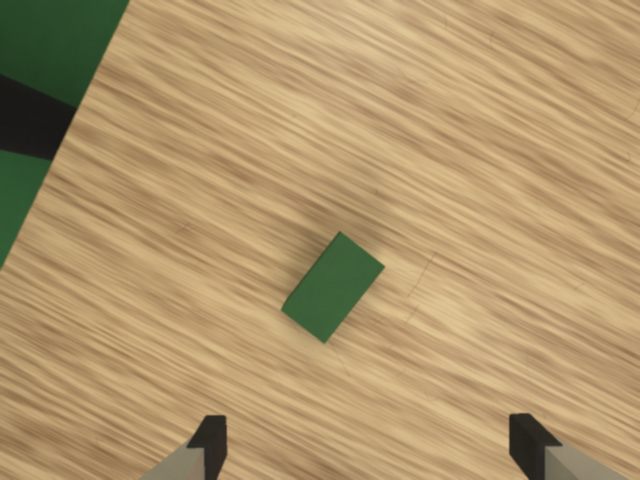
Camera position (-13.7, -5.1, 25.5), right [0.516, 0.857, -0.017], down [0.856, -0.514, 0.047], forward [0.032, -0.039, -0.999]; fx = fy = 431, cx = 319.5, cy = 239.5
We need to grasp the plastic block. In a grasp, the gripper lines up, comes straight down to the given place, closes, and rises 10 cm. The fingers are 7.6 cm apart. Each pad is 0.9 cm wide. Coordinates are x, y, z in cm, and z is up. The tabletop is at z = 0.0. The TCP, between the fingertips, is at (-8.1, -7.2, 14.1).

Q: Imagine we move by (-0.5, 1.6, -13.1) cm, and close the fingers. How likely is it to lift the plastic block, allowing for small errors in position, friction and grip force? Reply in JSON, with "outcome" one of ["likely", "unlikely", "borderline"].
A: {"outcome": "unlikely"}

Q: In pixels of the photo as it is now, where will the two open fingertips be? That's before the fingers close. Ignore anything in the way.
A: (299, 300) and (432, 298)

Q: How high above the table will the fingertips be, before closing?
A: 1.0 cm
